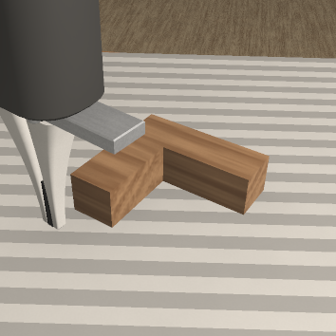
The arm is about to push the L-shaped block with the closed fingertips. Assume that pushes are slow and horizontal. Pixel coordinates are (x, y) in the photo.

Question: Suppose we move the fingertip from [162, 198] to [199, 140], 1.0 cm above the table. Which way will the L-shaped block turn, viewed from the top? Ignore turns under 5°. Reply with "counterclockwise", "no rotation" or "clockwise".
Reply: counterclockwise

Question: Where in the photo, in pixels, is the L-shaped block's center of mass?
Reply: [167, 167]

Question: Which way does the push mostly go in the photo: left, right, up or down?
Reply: up
